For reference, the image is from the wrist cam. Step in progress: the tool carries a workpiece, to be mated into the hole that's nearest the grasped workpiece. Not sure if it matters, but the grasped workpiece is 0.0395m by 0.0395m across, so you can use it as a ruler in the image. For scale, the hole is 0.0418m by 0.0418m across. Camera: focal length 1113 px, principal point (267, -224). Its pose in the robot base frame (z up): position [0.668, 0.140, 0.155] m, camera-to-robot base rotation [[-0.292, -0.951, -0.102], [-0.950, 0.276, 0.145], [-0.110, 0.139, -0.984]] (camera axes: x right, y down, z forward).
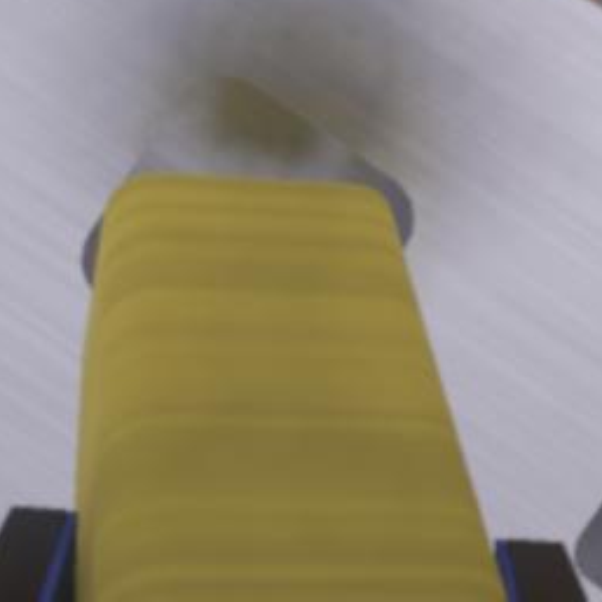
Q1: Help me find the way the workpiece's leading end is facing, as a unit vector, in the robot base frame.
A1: [0.28, 0.14, -0.95]
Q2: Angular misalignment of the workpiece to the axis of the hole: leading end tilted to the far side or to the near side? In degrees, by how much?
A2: 18° to the near side
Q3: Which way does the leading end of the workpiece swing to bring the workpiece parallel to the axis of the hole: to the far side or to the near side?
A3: far side
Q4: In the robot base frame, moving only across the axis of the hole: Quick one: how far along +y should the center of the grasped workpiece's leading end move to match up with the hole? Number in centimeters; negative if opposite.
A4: -0.02
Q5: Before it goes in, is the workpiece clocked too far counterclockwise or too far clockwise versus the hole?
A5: counterclockwise
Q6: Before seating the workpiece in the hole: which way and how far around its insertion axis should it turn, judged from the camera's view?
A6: clockwise 24°
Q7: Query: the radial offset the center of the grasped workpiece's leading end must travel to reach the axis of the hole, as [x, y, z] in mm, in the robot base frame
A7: [-1.0, -0.2, 0.1]
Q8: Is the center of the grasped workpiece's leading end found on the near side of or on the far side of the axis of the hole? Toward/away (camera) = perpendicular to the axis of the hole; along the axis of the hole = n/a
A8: near side
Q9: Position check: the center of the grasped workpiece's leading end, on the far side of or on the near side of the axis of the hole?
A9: near side
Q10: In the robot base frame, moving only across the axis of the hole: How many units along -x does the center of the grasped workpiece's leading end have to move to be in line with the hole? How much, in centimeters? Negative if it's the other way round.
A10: 0.10
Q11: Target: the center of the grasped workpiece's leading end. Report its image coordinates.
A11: (235, 291)
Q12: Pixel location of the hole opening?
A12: (246, 240)
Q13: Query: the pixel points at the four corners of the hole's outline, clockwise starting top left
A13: (208, 55), (434, 206), (284, 423), (61, 273)
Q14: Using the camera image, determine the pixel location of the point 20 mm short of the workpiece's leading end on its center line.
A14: (248, 420)
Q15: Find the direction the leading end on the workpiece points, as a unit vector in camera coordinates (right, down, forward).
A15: [-0.11, -0.35, 0.93]
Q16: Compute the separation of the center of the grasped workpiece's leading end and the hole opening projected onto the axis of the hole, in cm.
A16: 1.80
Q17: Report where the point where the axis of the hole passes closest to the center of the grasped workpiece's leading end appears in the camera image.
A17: (238, 298)
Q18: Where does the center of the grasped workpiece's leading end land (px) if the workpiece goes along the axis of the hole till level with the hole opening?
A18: (243, 234)
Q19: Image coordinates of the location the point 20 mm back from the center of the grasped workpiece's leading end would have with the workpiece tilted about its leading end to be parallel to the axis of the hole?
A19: (223, 374)
